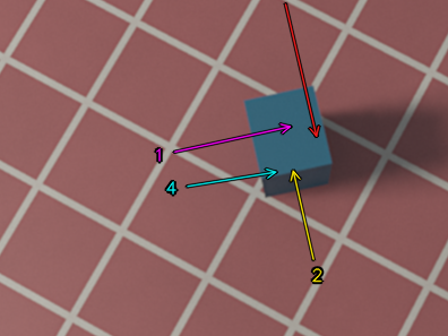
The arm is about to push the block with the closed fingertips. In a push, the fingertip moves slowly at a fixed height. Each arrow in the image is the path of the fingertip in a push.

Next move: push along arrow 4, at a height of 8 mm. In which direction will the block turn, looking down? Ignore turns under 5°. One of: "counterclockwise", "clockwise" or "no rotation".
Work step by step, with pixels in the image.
The push goes from [187, 186] to [275, 172].
In the image, it goes mostly right.
The center of mass is at [288, 144]. Projected to the push's height, it's at [288, 150].
The push's line passes below the center of mass.
Pushing right, below the center of mass, turns it counterclockwise.
Answer: counterclockwise
